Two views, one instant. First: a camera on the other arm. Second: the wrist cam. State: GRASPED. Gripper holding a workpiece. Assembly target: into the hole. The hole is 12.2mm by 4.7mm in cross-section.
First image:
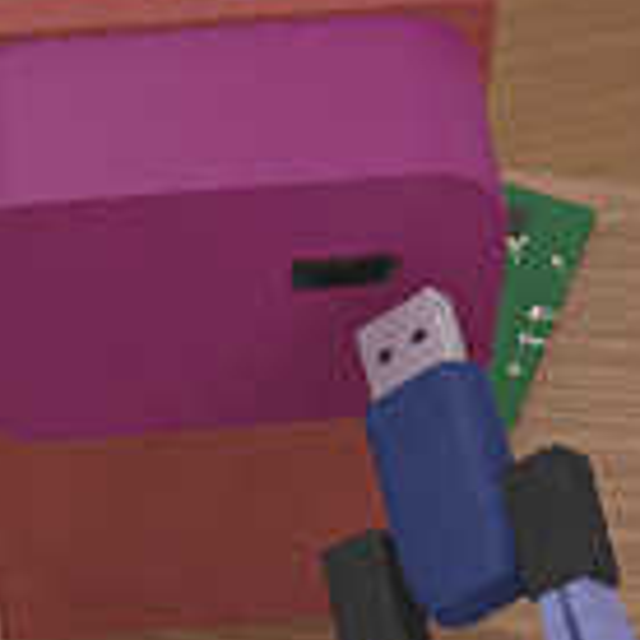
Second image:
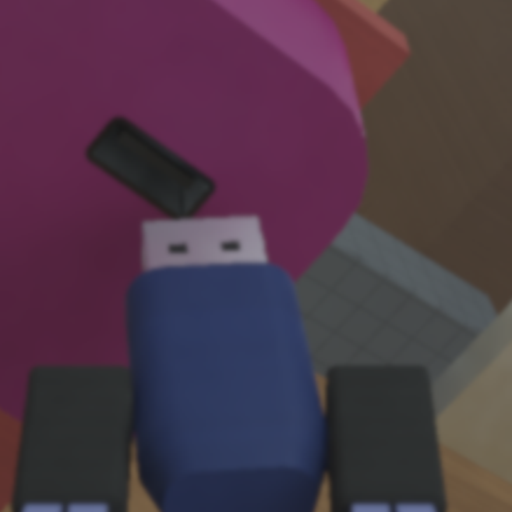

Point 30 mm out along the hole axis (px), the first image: (373, 471)
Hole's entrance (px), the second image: (150, 170)
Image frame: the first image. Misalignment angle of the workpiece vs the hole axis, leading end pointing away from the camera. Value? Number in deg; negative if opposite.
-1
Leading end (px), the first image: (402, 315)
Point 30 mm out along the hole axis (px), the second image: (146, 314)
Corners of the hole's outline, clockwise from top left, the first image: (295, 265), (392, 257), (390, 279), (295, 287)
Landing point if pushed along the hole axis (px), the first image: (394, 268)
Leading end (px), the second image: (199, 236)
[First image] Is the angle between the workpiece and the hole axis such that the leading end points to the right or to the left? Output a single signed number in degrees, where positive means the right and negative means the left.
-5
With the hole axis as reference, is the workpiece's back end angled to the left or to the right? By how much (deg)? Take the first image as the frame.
5° right
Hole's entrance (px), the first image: (343, 272)
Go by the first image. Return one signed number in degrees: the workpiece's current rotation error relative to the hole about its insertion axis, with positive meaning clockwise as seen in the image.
-39
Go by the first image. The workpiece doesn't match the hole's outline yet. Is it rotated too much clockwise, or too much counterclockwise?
It's rotated too much counterclockwise.
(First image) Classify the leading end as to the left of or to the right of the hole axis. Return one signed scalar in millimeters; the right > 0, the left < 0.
6.5
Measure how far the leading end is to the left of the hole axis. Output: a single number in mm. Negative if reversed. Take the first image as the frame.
-6.5
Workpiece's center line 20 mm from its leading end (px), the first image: (439, 447)
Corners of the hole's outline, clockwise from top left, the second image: (118, 121), (209, 186), (182, 217), (91, 153)
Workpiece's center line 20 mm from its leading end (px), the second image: (217, 349)
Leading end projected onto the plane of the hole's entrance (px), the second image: (199, 204)
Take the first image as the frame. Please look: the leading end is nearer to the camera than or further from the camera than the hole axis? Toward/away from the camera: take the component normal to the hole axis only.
Further
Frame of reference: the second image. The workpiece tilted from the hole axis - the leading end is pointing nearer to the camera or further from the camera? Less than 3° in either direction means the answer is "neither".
Nearer
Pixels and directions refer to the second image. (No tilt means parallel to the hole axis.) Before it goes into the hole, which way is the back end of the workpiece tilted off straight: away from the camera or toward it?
The back end is tilted 4° away from the camera.
